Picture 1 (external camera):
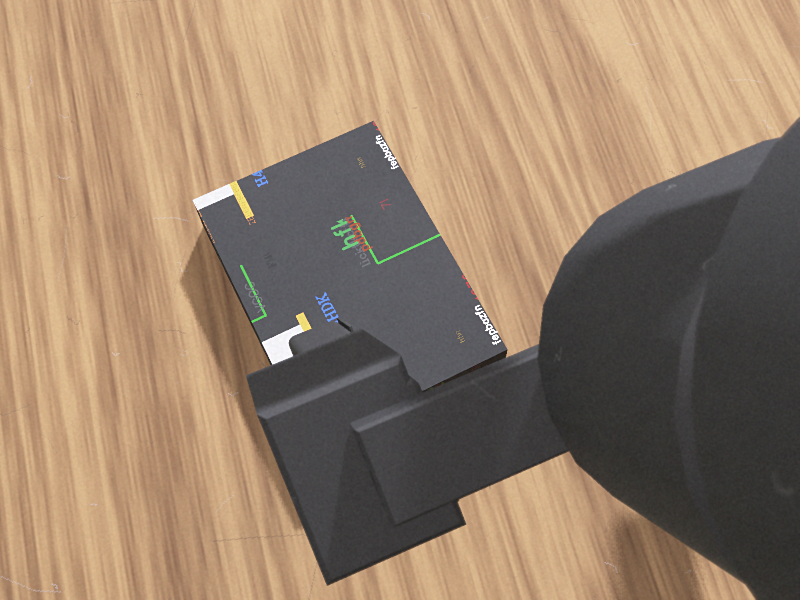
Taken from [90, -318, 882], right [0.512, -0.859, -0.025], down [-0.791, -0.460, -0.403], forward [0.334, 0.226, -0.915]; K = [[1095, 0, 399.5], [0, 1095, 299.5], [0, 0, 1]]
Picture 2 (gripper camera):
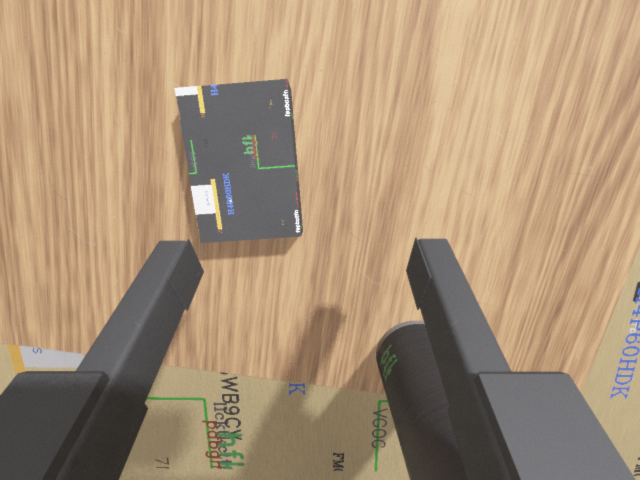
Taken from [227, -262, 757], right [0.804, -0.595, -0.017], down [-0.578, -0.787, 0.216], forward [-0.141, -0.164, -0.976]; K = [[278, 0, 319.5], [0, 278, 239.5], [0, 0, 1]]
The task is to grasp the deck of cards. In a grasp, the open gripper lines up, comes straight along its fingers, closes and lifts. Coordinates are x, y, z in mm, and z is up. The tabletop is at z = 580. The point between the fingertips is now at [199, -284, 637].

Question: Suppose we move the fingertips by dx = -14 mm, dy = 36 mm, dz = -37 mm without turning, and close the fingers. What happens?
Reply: It's held firmly, and lifts cleanly.

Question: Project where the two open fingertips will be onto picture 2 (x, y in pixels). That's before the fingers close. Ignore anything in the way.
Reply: [166, 201] and [334, 199]

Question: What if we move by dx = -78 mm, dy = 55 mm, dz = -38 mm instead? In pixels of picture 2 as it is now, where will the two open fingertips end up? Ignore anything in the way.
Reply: [65, 242] and [225, 240]

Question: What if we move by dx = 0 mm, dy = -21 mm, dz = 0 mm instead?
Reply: [228, 292] and [435, 291]

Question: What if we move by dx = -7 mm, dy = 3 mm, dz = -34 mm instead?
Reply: [211, 243] and [378, 242]

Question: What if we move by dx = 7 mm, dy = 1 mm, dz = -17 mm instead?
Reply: [221, 237] and [410, 235]

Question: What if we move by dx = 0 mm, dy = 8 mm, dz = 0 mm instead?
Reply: [184, 241] and [399, 240]

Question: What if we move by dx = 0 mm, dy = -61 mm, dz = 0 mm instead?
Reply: [281, 354] and [479, 354]

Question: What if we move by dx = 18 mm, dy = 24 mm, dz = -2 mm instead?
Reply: [193, 188] and [414, 186]

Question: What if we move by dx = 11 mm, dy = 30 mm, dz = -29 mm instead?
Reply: [199, 184] and [380, 182]
